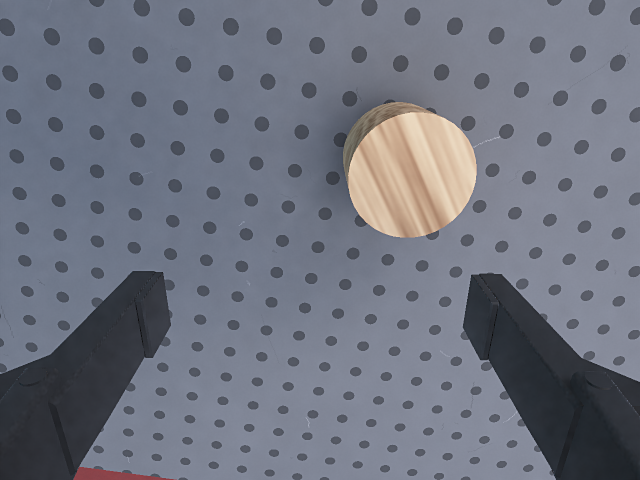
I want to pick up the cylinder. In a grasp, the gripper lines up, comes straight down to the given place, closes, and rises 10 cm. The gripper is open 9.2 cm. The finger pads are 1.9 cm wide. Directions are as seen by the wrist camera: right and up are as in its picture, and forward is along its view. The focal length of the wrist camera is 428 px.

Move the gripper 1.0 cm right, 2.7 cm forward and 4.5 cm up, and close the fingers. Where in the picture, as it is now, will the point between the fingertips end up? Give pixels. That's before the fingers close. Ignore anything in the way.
[345, 169]

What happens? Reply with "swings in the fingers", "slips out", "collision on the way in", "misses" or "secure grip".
secure grip
